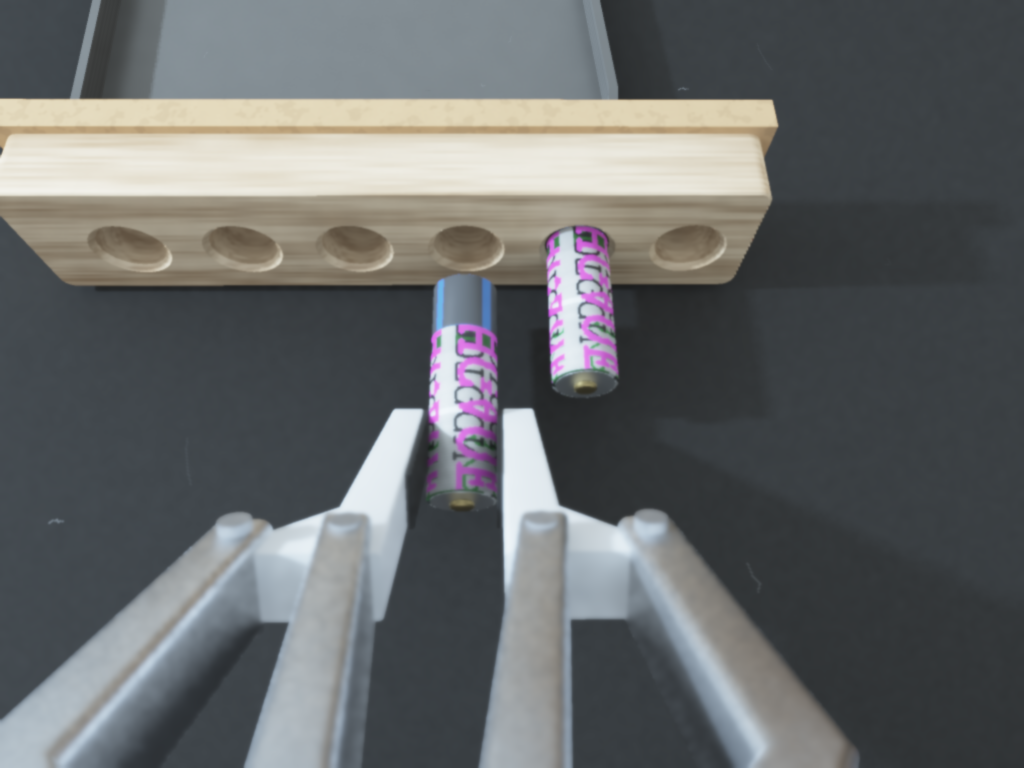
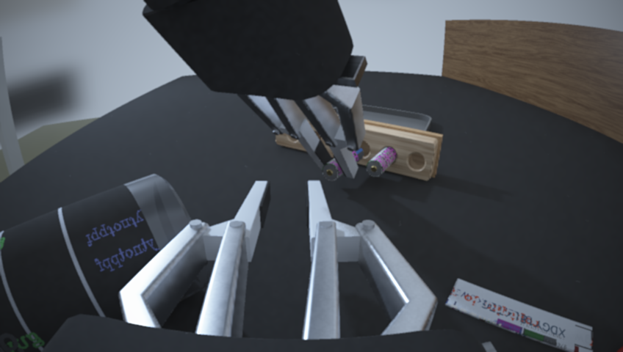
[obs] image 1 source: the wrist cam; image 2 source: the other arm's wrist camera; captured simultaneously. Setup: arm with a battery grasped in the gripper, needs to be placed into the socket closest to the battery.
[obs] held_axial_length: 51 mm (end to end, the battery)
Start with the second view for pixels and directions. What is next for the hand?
It's lined up and straight, so slide it straight in.

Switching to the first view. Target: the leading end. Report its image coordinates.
(465, 290)

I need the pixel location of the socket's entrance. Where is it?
(466, 249)

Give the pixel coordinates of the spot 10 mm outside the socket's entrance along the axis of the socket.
(465, 285)

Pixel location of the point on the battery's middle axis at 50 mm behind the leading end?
(462, 502)

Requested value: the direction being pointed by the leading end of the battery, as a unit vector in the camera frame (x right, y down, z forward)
[-0.01, -0.90, 0.44]

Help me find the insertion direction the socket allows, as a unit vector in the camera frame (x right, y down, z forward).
[-0.01, -0.90, 0.44]

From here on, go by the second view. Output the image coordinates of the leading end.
(356, 153)

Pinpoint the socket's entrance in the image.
(361, 149)

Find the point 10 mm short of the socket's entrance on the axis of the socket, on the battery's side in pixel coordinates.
(357, 152)

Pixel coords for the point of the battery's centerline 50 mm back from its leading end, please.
(330, 172)

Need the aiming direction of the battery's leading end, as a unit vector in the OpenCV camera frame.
[0.54, -0.34, 0.77]

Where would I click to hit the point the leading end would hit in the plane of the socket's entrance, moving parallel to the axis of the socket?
(361, 149)

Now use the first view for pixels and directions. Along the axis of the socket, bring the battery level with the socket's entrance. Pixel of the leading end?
(466, 249)
